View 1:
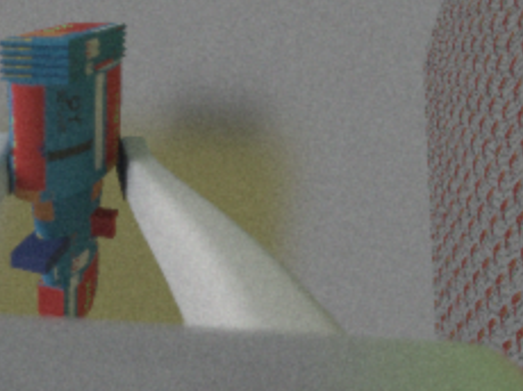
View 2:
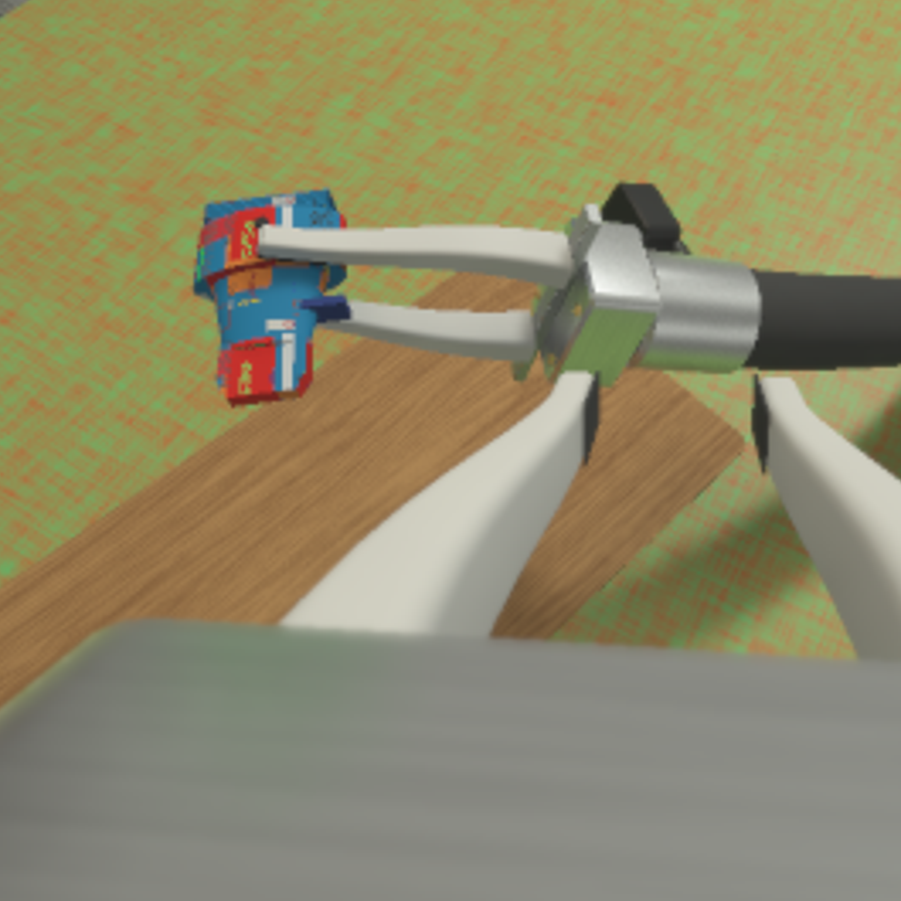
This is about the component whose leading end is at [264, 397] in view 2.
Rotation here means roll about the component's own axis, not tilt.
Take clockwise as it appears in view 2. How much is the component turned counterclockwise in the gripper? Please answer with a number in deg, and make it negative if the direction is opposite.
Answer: 21
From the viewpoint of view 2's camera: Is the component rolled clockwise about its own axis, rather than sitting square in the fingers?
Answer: no
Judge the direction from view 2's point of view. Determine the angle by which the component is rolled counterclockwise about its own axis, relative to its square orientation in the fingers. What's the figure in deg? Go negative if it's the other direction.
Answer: 21
